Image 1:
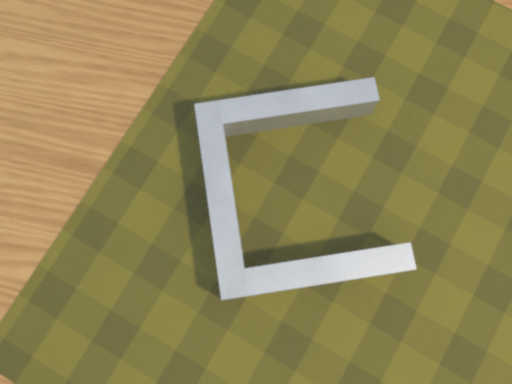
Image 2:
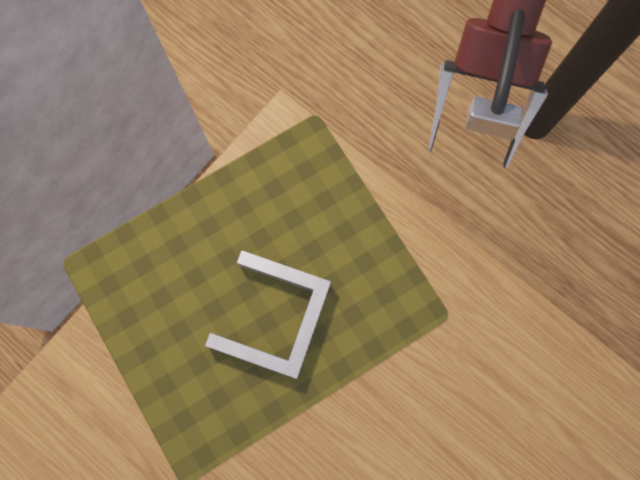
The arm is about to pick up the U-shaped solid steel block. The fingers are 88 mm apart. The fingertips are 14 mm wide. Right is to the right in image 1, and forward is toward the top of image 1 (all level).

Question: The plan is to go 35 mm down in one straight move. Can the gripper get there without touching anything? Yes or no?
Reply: Yes
